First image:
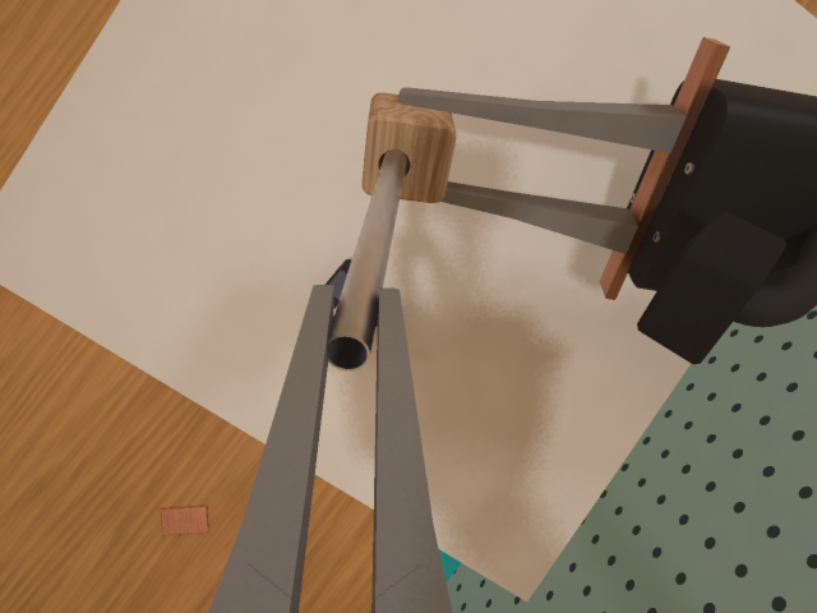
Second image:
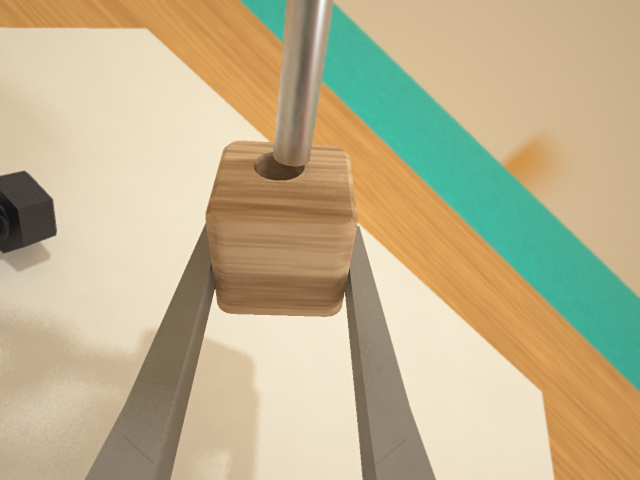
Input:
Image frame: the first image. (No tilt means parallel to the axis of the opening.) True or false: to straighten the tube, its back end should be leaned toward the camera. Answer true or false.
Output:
false

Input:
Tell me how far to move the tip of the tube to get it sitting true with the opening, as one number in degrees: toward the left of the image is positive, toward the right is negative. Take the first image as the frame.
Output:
4°

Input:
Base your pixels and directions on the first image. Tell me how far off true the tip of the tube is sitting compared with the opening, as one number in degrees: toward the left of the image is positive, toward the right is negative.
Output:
-4°

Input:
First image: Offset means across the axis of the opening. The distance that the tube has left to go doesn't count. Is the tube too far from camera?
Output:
No

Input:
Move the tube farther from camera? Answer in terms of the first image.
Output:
Yes
